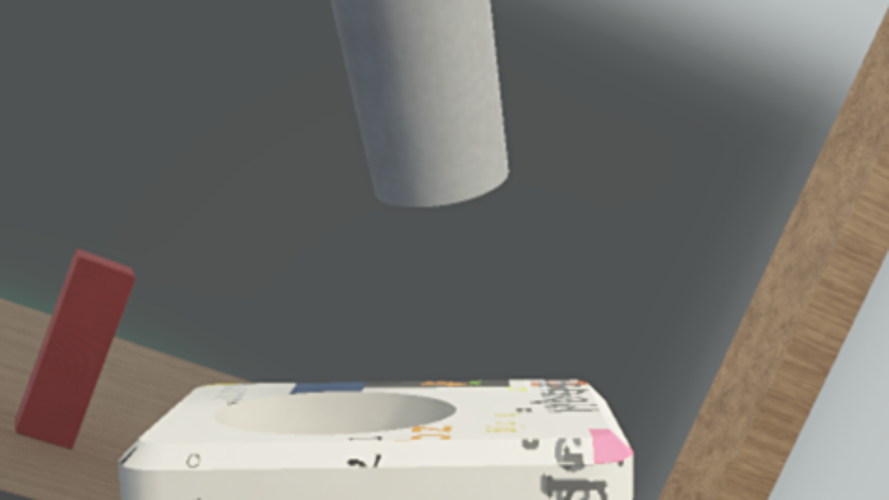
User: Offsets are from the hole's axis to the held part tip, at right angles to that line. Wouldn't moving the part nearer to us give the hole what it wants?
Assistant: No
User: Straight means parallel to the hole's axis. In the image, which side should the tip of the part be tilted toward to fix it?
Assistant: Left
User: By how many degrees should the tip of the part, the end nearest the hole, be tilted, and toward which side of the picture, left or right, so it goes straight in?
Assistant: 8.9° to the left
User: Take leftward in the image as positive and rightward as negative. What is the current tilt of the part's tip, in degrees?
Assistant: -8.9°
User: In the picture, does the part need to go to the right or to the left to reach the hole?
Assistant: It needs to go to the left.
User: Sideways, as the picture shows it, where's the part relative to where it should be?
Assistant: Too far right
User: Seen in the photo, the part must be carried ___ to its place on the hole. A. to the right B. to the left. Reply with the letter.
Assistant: B
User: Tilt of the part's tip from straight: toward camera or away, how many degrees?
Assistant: Away, 17.9°
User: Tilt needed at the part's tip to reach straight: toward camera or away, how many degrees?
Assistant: Toward, 17.9°
